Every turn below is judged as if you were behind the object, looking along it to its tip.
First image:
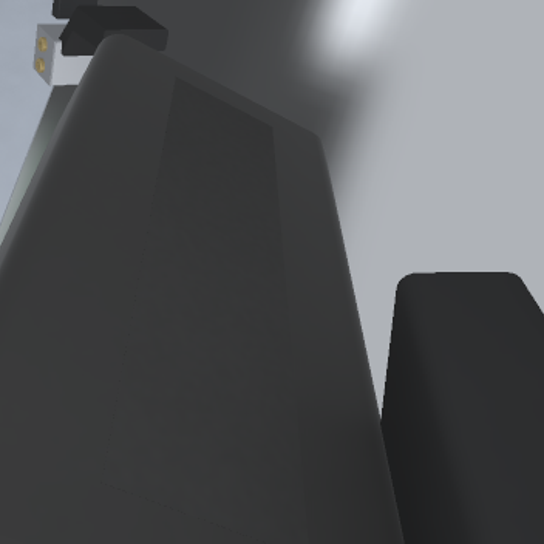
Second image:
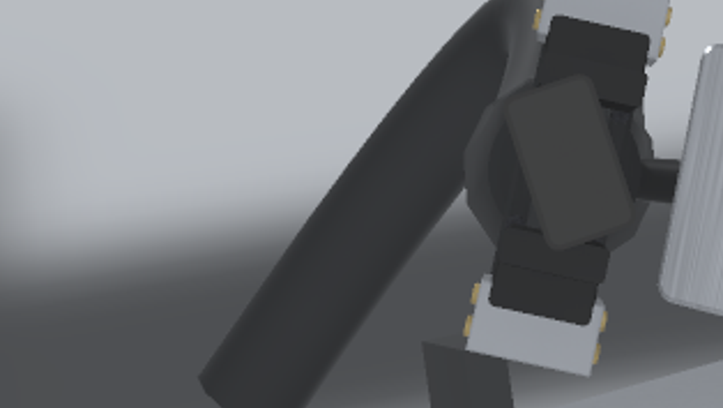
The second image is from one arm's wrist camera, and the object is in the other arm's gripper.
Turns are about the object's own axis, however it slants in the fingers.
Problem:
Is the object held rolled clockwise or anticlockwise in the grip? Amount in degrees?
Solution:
clockwise, 31°
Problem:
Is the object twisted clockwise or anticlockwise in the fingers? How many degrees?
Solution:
clockwise, 31°
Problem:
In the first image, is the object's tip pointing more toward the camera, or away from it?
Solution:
away
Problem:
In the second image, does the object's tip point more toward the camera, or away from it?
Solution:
toward
